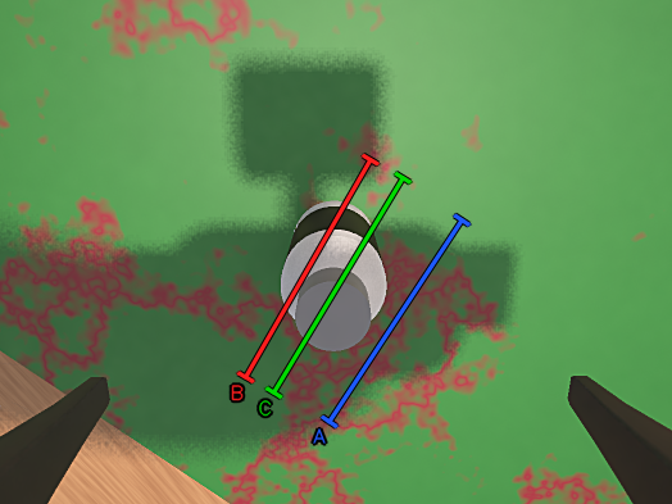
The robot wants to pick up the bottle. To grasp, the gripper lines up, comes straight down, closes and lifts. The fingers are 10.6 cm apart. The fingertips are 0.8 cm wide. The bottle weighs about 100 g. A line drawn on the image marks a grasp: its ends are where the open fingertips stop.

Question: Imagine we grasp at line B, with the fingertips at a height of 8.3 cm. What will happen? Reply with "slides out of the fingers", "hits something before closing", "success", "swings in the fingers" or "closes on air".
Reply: slides out of the fingers
